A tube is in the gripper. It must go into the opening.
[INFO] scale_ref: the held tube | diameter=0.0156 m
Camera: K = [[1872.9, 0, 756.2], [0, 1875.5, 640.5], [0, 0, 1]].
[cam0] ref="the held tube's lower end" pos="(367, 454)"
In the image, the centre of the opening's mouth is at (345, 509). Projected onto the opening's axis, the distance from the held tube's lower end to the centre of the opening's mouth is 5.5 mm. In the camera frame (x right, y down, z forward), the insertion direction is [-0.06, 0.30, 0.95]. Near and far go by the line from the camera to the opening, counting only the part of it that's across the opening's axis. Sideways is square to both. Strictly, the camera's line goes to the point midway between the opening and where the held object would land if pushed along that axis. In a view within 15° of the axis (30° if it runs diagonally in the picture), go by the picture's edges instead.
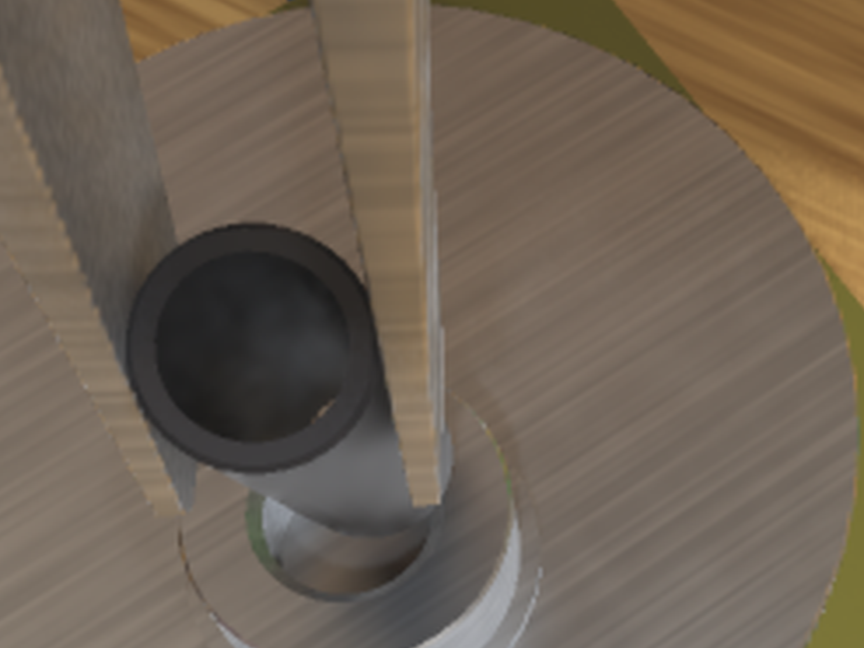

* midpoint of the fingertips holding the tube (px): (308, 440)
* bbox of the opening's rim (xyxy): [260, 431, 430, 589]
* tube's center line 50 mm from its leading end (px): (276, 368)
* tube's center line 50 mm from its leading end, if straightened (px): (265, 162)
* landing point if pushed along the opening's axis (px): (375, 477)
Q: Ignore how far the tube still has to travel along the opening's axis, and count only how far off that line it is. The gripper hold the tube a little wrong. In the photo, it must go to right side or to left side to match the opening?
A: Left side
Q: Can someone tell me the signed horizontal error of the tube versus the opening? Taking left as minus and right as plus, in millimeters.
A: +3.7 mm
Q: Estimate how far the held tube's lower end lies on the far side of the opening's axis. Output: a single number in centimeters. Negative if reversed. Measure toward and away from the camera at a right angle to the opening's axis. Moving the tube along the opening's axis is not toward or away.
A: 0.21
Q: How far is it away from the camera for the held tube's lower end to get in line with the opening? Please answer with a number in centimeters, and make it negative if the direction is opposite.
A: -0.21
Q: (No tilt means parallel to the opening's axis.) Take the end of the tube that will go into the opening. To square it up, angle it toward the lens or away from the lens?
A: Toward the lens
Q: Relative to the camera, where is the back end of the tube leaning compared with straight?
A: Toward the camera
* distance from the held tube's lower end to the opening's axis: 0.43 cm
